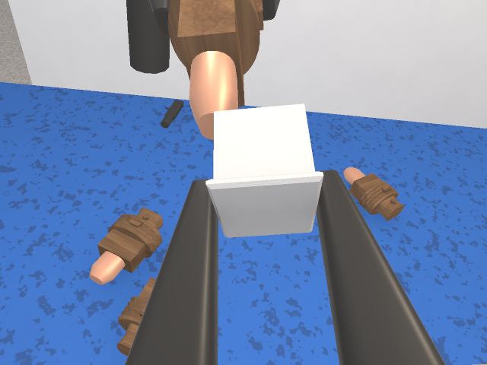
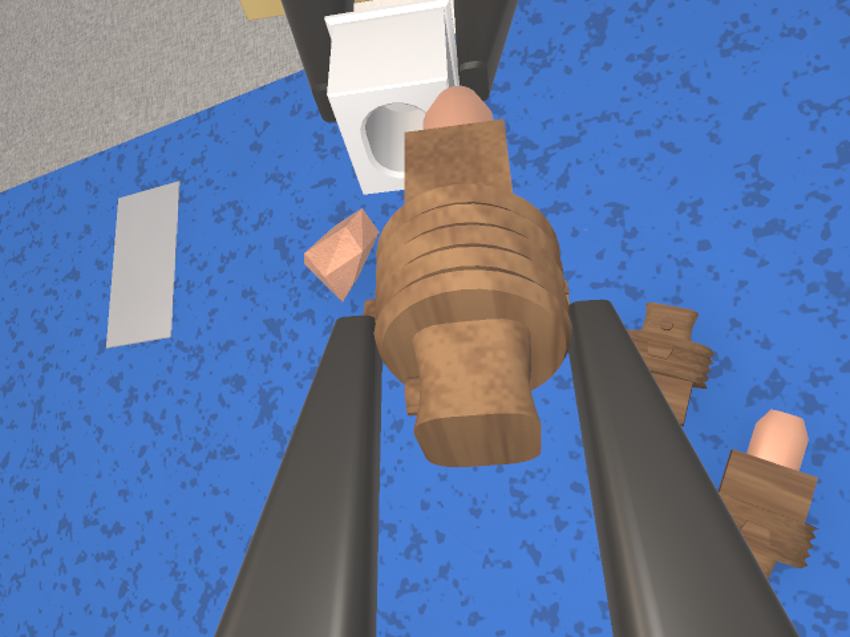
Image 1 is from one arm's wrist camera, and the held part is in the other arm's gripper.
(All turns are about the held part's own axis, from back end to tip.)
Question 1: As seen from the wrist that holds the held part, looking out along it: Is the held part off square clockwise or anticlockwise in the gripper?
anticlockwise
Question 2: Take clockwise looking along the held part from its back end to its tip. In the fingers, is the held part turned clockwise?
no
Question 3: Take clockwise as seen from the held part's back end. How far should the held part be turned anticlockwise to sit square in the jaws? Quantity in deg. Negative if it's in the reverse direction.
-3
